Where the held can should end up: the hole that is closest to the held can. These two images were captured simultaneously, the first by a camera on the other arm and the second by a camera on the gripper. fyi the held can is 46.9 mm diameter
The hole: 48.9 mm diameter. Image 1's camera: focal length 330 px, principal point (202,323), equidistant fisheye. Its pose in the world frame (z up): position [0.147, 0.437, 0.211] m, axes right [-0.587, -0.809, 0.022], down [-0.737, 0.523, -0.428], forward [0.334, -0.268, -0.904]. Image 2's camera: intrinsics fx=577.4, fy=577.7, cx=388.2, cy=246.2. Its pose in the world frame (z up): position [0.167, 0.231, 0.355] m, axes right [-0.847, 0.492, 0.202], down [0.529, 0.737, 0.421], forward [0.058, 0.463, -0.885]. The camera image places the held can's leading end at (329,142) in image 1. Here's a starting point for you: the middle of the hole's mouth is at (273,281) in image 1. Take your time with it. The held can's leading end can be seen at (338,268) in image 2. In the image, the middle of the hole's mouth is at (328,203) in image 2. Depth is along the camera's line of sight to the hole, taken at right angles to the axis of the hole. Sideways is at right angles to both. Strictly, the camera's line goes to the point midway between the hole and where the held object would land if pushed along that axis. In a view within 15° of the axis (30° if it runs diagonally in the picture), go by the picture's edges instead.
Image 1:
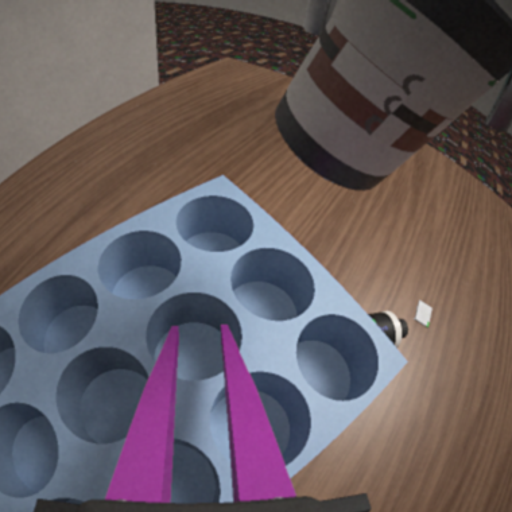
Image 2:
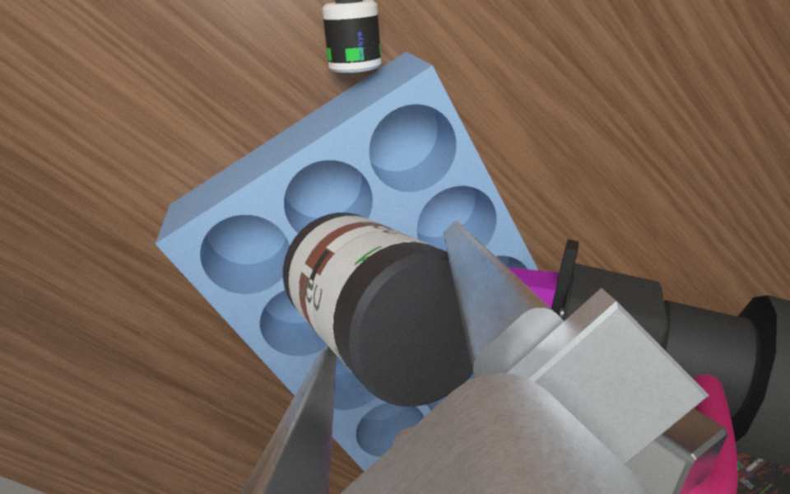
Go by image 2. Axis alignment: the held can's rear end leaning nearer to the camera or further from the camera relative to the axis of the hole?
Nearer

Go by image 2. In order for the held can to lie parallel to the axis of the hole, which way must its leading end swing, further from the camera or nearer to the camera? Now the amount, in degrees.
Nearer, 9.0°

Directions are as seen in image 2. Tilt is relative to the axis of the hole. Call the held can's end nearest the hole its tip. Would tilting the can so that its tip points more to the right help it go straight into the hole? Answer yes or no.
yes

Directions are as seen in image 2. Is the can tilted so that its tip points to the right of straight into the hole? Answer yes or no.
no

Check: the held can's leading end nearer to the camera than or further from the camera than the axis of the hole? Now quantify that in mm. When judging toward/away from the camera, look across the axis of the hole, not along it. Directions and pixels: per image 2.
Nearer, 6.7 mm

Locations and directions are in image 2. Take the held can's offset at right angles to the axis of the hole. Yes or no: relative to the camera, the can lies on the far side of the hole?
No
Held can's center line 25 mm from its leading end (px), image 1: (367,97)
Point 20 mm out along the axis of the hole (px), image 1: (281,260)
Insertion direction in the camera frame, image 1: [-0.02, 0.43, 0.90]
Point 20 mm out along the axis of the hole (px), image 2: (333,216)
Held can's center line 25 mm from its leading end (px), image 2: (360,284)
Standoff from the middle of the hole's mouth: 88.9 mm
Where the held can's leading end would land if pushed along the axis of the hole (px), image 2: (317,194)
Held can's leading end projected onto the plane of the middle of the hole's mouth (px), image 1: (281,272)

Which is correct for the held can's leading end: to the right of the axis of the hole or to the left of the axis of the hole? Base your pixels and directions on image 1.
Right

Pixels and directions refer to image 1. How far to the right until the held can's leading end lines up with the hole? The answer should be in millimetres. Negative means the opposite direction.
-2.0

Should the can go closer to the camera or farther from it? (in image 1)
Closer

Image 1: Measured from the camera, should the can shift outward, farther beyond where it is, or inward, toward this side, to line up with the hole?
Inward
